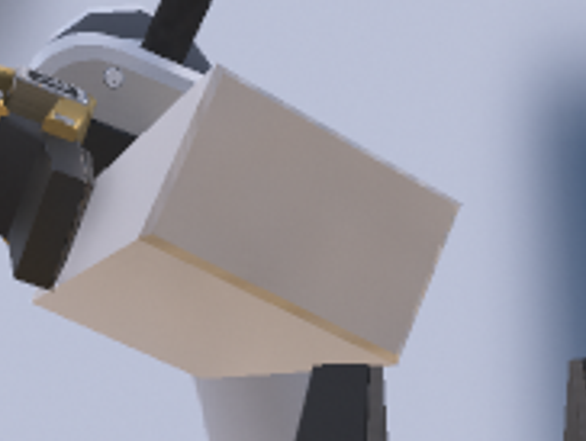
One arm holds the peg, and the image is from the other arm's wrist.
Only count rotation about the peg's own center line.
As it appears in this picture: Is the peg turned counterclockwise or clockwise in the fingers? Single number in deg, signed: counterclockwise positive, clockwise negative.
-7
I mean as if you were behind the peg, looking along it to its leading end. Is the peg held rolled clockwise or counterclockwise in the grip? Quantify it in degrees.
Counterclockwise, 7 degrees
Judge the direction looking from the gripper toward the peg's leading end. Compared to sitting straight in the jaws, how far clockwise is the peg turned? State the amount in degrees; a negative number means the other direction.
-7
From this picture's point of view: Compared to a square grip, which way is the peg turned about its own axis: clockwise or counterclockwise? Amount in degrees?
Clockwise, 7 degrees
